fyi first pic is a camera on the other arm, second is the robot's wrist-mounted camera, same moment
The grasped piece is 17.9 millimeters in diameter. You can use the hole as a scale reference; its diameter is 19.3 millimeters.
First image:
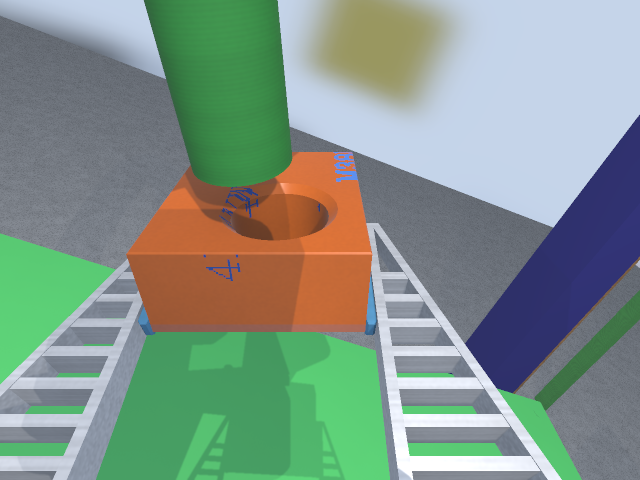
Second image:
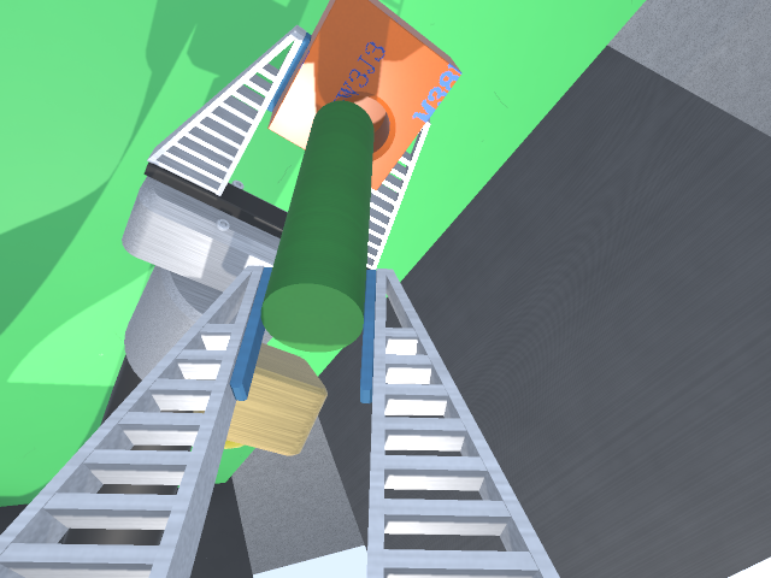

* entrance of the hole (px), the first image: [279, 208]
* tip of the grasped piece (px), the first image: [242, 160]
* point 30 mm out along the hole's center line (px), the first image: [268, 34]
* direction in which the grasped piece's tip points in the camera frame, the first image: [0.04, 0.77, 0.64]
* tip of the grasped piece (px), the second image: [343, 131]
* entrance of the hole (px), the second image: [359, 129]
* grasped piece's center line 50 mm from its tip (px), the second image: [325, 238]
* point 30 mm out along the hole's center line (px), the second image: [364, 173]
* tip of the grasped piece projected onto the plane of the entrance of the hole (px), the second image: [342, 119]
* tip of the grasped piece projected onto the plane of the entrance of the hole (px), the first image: [248, 208]
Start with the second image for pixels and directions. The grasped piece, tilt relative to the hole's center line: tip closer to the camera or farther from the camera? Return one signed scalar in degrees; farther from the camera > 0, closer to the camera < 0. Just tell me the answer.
-4
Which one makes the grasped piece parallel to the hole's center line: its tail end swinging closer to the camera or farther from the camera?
closer
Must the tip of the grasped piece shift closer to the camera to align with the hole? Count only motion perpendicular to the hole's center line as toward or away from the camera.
no
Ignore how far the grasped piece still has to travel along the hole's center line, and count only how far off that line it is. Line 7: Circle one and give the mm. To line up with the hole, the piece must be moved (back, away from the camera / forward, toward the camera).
Back, away from the camera, 4 mm
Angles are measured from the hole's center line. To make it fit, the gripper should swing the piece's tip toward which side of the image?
Left
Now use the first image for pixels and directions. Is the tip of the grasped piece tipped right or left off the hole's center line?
right
